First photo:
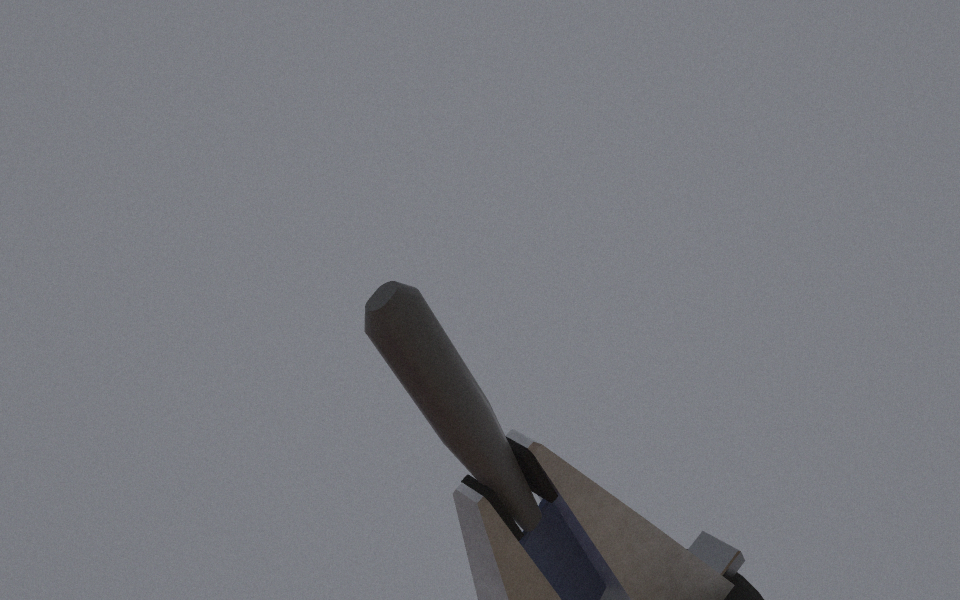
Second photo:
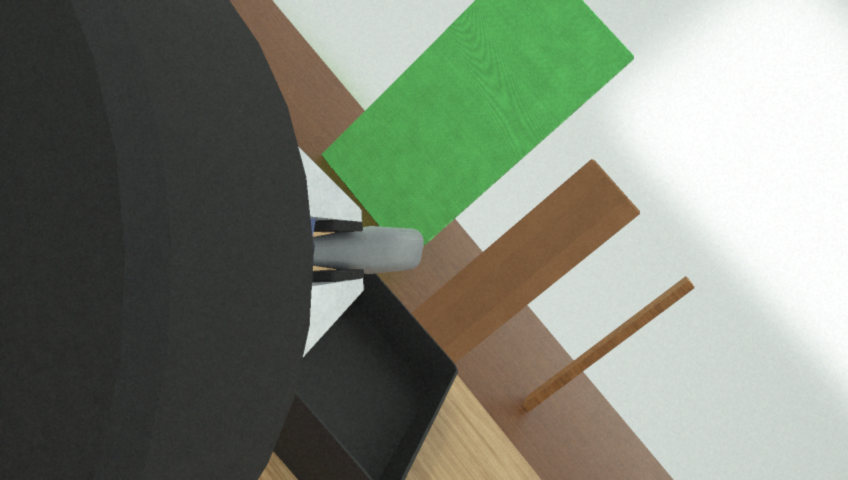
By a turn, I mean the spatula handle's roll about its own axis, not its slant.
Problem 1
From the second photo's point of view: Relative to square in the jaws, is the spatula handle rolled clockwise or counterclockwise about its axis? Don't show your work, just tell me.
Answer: Clockwise
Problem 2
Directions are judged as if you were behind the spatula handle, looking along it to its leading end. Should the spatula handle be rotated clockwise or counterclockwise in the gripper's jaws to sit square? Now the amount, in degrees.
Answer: Counterclockwise, 12°
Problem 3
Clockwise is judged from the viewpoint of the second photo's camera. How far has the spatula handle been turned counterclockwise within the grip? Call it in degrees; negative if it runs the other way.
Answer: -12
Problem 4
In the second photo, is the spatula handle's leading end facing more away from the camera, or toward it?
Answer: Away
